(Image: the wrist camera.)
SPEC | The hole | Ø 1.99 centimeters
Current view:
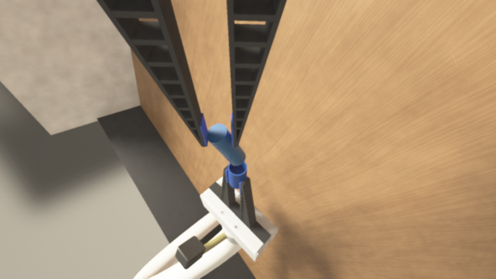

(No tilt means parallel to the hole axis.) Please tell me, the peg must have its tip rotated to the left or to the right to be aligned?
To the left.
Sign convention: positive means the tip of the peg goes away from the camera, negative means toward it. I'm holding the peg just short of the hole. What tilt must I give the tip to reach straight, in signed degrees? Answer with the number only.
-9
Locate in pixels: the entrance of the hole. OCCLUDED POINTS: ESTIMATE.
(237, 167)
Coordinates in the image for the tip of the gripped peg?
(237, 157)
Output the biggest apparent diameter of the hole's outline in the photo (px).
17 px
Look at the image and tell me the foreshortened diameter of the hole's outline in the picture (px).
14 px
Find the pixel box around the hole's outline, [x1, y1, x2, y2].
[229, 160, 245, 174]
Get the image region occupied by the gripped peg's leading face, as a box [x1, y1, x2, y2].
[229, 149, 245, 165]
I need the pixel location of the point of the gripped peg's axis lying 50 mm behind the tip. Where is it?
(217, 134)
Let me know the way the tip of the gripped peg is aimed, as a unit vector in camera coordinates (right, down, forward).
[0.30, 0.48, 0.82]
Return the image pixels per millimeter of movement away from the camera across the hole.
0.7
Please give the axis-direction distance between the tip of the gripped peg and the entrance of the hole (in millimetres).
22.7 mm
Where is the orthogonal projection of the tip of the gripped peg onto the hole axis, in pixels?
(237, 156)
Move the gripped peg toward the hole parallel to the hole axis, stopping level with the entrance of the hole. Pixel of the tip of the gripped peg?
(237, 168)
